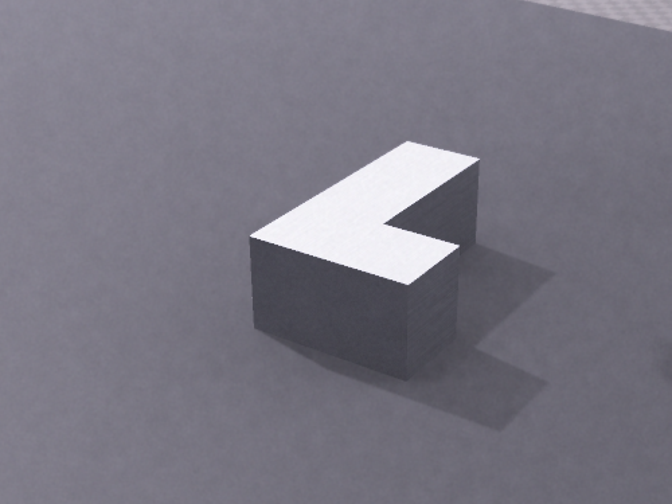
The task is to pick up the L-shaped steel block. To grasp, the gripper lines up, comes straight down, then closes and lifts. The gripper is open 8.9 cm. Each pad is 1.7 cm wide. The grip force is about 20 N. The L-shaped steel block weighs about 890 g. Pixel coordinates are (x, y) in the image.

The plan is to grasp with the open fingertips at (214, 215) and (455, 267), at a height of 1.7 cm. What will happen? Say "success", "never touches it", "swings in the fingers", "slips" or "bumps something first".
success
